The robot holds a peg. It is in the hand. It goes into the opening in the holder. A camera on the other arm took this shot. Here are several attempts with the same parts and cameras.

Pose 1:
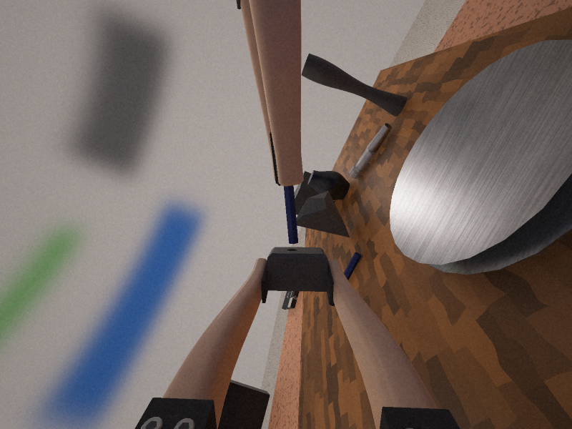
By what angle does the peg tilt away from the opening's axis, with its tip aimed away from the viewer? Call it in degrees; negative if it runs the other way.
9
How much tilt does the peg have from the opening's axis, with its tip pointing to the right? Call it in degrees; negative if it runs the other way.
5
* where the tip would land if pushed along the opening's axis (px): (293, 249)
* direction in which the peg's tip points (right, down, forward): [0.09, 0.97, 0.21]
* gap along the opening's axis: 0.0050 m

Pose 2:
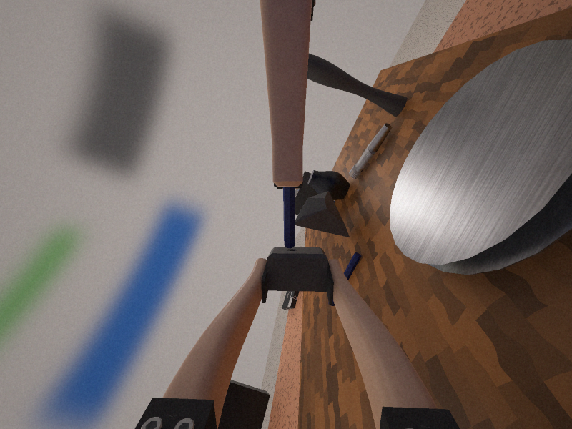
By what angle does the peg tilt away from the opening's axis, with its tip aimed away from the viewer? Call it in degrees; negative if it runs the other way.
26
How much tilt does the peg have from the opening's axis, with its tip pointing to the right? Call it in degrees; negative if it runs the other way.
0
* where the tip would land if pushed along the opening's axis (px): (289, 251)
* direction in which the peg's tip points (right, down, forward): [0.01, 0.87, 0.49]
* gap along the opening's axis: 0.0043 m

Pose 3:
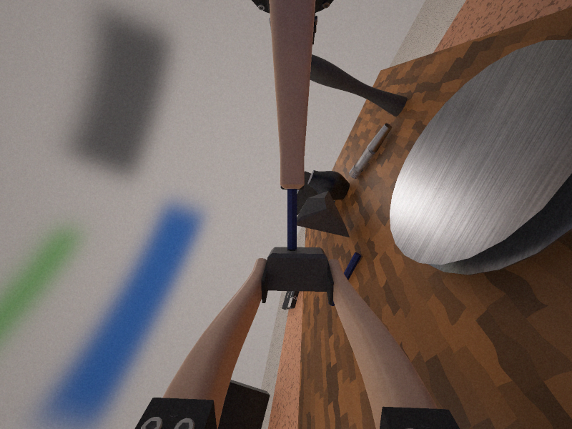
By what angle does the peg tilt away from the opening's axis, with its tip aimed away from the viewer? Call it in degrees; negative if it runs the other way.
0
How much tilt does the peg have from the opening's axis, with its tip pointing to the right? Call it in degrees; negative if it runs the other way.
0
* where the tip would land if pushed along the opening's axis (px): (292, 249)
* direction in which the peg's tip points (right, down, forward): [0.00, 1.00, 0.05]
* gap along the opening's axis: 0.0010 m

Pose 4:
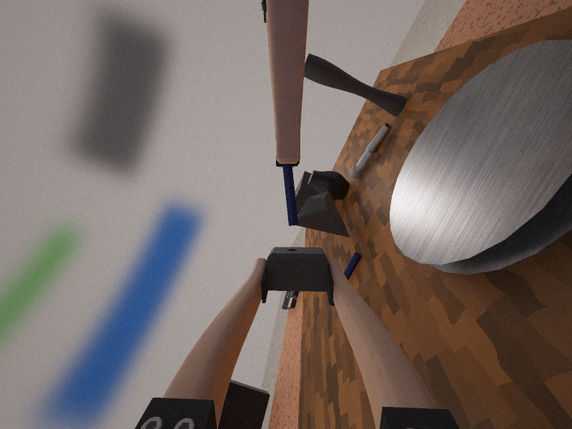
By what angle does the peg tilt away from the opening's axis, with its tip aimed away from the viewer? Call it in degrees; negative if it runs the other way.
-4
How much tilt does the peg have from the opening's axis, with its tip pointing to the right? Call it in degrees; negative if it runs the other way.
6
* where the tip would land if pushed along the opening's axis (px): (293, 251)
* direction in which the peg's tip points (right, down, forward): [0.10, 0.99, -0.01]
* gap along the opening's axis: 0.0167 m

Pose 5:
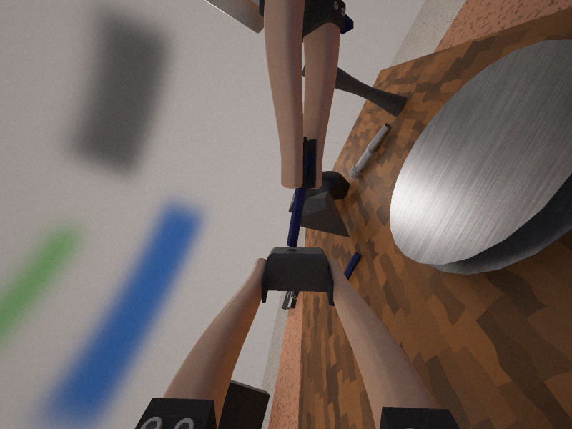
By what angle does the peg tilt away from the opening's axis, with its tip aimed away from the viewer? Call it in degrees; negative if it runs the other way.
3
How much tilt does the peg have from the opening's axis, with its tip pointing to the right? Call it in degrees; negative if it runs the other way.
-9
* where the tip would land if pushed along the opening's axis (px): (291, 248)
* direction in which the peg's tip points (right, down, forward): [-0.16, 0.98, 0.11]
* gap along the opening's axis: 0.0021 m

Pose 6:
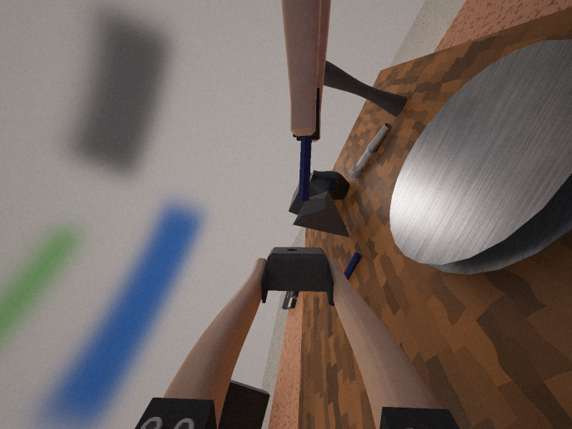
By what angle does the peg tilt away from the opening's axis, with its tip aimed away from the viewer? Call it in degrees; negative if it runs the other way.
5
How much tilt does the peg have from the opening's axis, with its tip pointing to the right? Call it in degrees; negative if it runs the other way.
-2
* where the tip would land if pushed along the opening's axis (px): (303, 250)
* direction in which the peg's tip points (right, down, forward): [-0.03, 0.99, 0.15]
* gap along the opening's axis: 0.0327 m

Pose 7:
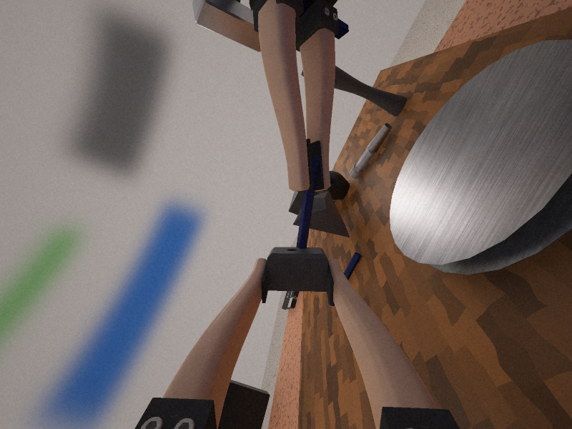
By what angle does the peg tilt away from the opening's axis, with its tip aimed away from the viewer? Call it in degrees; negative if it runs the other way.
5
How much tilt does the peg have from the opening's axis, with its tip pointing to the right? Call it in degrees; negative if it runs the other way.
-7
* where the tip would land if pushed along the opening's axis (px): (301, 248)
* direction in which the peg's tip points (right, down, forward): [-0.13, 0.98, 0.15]
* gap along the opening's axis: 0.0007 m

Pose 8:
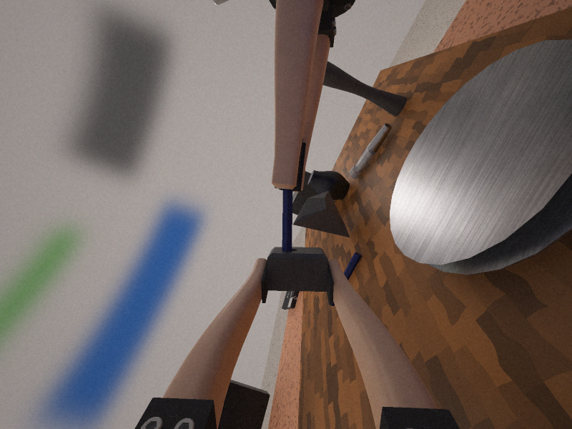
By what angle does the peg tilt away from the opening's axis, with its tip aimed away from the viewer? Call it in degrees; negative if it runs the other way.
-1
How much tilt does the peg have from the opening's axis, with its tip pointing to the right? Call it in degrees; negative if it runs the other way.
-1
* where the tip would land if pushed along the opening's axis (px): (287, 251)
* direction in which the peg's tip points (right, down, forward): [-0.01, 1.00, 0.04]
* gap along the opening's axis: 0.0002 m
